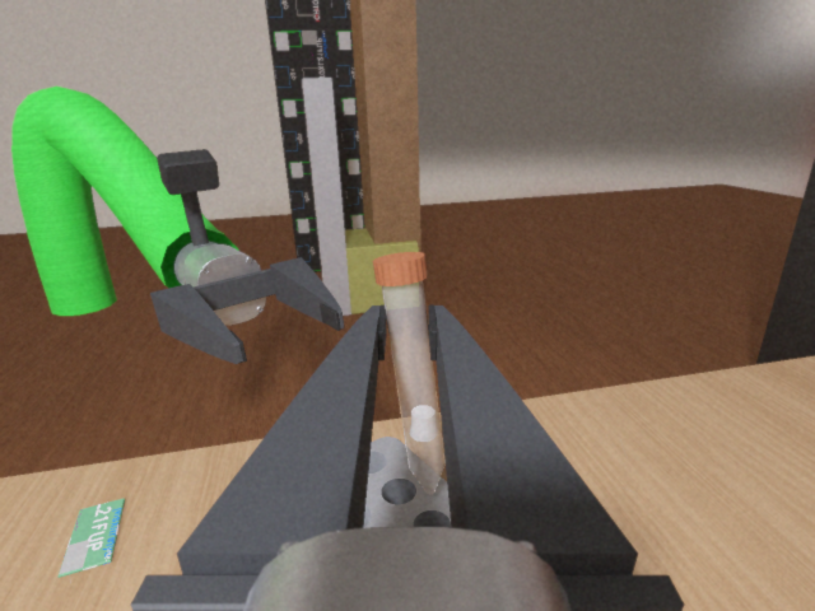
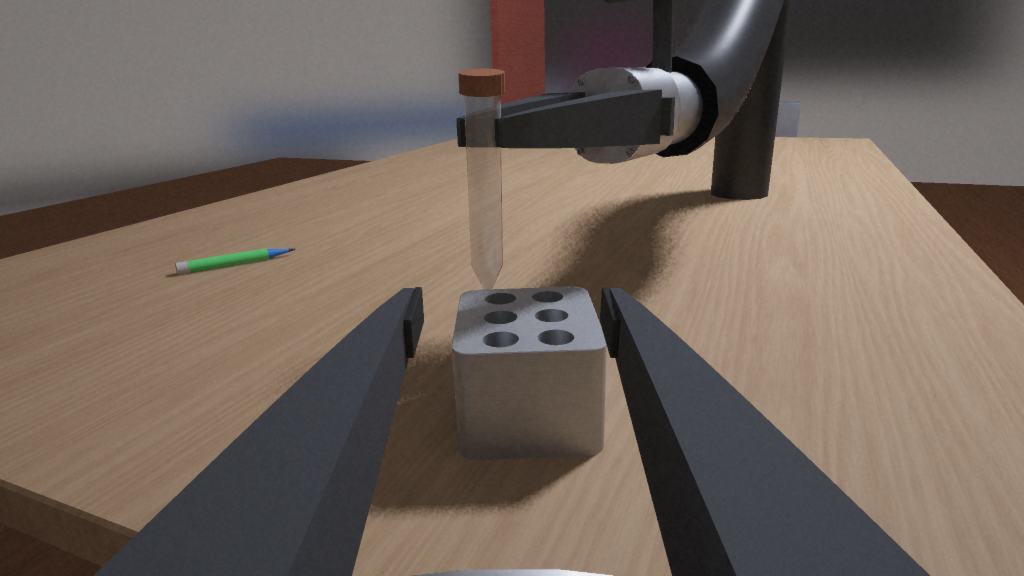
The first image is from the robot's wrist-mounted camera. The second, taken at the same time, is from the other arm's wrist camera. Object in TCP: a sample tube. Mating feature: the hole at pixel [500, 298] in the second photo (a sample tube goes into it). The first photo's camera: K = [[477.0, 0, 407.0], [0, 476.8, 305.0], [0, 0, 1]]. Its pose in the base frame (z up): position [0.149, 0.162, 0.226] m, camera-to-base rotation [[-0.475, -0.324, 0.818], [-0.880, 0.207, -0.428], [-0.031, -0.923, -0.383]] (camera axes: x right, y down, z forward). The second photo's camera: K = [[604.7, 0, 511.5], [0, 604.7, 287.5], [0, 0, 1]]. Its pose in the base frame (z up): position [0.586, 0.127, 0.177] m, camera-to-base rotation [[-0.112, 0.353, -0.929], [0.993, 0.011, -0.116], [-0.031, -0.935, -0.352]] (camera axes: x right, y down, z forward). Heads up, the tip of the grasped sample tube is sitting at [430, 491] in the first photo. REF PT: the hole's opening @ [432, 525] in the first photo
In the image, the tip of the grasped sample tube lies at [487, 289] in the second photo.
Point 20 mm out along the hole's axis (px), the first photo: [431, 489]
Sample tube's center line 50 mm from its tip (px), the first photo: [417, 392]
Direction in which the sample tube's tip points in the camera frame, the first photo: [0.13, 0.95, 0.29]
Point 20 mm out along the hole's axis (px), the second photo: [499, 263]
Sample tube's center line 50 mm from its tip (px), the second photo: [485, 198]
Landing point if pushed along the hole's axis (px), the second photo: [488, 305]
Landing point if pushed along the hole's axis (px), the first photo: [430, 506]
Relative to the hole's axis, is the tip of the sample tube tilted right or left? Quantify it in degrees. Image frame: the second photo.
Left, 1°
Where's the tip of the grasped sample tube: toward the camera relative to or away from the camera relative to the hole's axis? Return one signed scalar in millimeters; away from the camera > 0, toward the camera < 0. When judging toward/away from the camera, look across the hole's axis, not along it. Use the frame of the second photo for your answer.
-8.7
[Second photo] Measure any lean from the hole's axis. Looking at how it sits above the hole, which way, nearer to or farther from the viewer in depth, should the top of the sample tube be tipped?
Away from the viewer
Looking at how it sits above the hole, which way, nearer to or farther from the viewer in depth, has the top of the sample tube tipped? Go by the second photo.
Toward the viewer
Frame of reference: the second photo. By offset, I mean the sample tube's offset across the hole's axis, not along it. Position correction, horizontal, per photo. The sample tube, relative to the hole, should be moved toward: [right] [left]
Right
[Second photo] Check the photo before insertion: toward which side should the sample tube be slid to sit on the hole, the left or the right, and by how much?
The right, 6.5 mm
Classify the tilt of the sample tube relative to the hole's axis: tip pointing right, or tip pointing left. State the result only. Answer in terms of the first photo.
Right
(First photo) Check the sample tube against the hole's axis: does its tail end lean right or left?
Left
